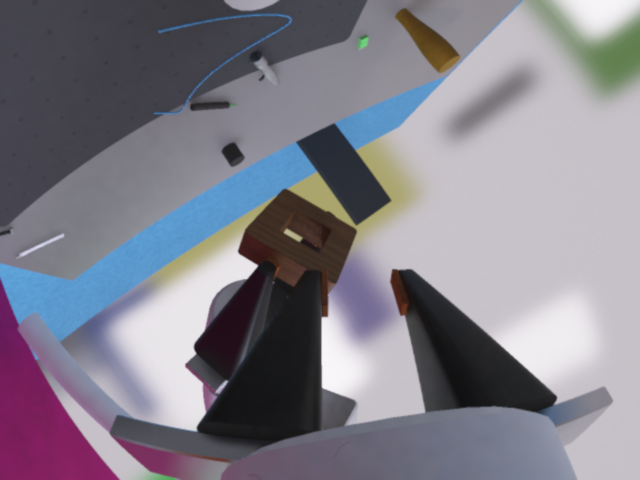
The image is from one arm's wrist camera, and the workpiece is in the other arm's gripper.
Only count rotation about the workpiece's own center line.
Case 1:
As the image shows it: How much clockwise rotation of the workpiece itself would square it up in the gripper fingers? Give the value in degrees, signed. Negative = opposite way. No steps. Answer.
12

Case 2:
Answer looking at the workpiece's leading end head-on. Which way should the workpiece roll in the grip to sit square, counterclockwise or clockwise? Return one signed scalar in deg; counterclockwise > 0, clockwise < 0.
-12

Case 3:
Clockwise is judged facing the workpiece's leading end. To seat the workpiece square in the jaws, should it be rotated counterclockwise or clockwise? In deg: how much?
clockwise, 12 degrees

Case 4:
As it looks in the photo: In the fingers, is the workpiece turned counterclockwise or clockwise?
counterclockwise
